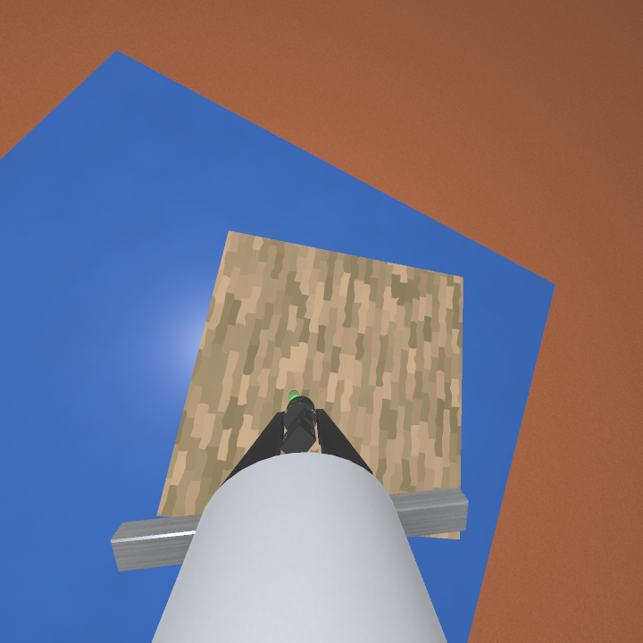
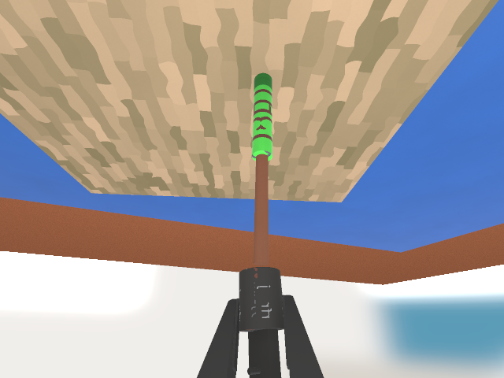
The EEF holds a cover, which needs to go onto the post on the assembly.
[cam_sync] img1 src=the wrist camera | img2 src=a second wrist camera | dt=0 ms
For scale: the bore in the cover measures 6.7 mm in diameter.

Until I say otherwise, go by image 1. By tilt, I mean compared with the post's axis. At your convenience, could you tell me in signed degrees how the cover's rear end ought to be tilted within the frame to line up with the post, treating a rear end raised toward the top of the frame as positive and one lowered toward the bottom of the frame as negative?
+3°

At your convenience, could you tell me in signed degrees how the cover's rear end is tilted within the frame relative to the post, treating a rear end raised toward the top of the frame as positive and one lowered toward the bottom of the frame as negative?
-3°

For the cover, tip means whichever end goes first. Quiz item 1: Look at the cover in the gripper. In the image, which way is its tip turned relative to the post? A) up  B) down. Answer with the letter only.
A

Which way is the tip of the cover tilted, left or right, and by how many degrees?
Right, 4 degrees

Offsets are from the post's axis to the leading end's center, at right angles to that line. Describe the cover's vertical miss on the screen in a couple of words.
Too far up
